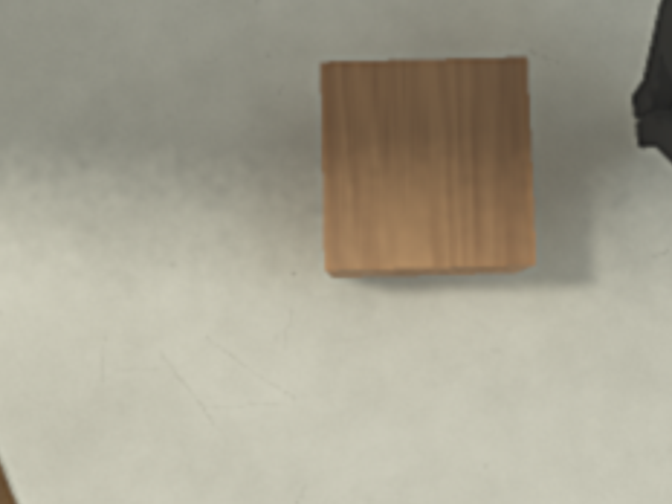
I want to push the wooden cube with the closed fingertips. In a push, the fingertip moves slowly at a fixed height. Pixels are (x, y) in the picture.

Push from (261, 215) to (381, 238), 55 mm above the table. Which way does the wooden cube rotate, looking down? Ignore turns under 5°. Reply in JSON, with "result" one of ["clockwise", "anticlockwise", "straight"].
{"result": "anticlockwise"}

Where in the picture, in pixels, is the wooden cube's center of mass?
(424, 174)
